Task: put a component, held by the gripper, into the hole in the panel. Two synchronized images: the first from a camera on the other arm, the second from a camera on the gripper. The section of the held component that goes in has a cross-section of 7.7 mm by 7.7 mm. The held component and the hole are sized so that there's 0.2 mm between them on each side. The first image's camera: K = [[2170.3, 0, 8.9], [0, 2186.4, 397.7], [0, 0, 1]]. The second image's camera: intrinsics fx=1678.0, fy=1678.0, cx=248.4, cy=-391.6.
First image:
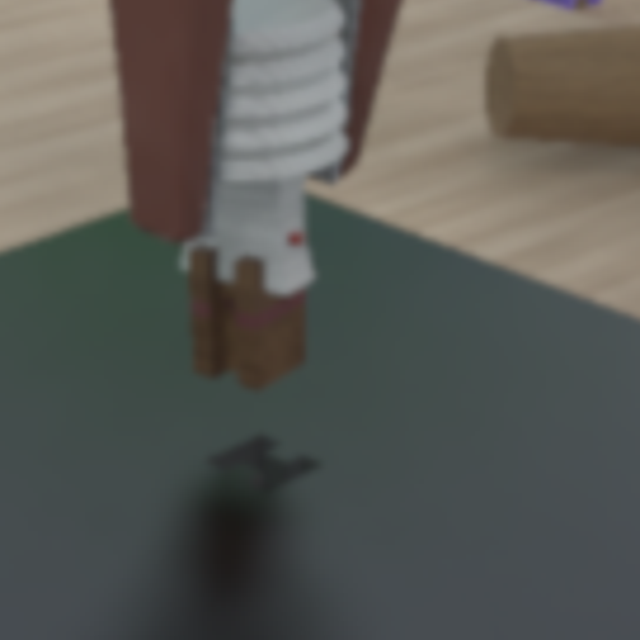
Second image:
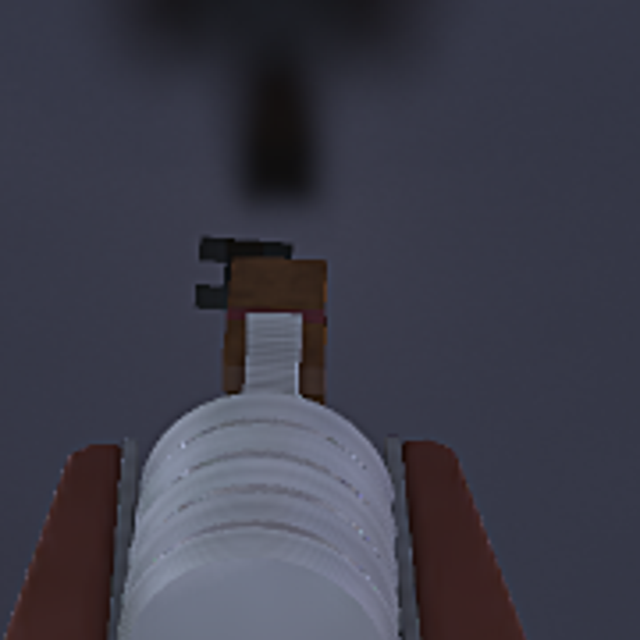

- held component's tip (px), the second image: (279, 296)
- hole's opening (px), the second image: (243, 276)

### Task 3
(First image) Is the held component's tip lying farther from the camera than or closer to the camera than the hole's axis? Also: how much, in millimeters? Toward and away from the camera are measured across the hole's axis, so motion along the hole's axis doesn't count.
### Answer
farther, 5.3 mm

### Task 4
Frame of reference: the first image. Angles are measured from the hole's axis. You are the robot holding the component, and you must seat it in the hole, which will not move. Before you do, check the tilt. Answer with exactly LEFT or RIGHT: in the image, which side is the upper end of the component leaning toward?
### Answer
LEFT
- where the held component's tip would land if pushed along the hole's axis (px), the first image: (245, 434)
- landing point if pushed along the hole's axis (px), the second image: (279, 234)
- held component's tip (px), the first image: (250, 369)
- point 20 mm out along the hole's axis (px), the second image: (238, 469)

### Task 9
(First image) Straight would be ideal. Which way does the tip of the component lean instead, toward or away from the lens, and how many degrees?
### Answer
Toward the lens, 2°
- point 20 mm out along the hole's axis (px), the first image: (279, 269)
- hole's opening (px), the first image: (264, 462)

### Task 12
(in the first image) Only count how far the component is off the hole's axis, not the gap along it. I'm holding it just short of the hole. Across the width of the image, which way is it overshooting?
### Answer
To the left.

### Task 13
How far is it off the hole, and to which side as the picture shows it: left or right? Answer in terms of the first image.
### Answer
2.0 mm to the left
